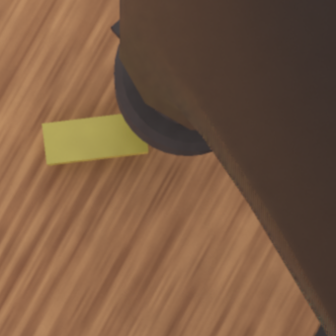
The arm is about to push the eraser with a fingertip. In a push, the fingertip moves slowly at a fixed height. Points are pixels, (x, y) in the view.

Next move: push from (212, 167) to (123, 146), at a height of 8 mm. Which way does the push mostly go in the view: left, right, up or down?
left

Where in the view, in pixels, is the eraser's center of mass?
(95, 138)

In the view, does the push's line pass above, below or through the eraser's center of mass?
Through it

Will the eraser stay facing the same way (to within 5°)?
Yes.
